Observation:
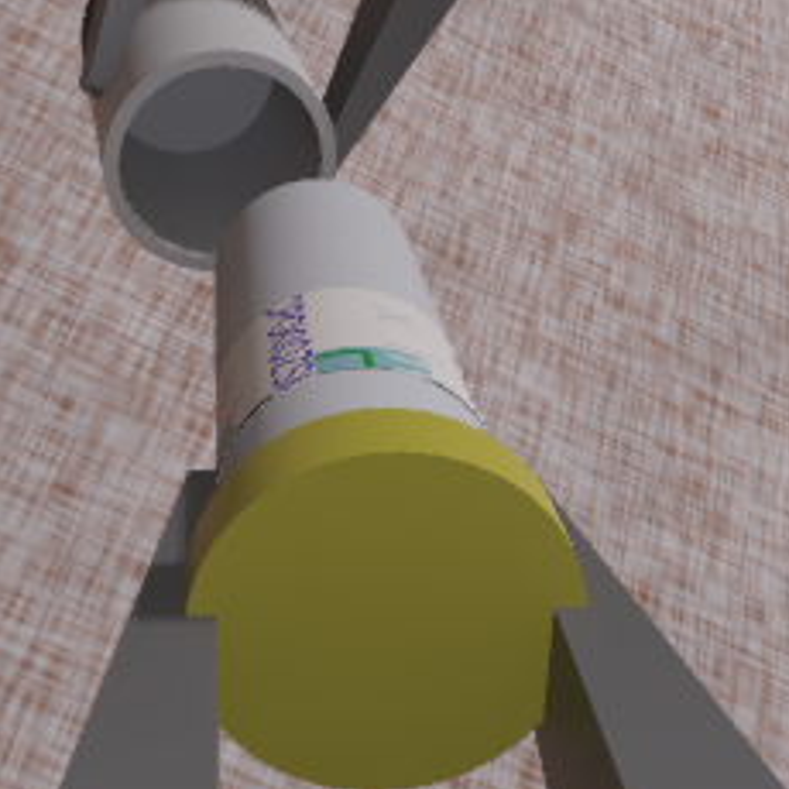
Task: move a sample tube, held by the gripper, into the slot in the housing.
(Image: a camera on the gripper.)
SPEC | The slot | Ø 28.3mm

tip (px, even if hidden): (313, 274)
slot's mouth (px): (221, 165)
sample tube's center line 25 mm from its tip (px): (327, 342)
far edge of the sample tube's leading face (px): (341, 352)
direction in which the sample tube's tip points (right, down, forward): [-0.04, -0.43, 0.90]
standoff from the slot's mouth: 0.010 m
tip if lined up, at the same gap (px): (231, 195)
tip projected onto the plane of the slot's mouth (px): (300, 242)
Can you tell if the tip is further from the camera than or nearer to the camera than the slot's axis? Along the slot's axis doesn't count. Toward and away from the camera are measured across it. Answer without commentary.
further
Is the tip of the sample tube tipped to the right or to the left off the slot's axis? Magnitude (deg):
right, 4°
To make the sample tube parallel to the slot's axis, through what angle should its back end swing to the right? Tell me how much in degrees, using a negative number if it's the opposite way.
4
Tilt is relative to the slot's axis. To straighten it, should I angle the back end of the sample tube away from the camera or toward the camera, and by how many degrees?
Away from the camera, 10 degrees
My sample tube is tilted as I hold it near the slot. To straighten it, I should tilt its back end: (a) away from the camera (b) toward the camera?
a
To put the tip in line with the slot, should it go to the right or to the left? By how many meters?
left, 0.006 m
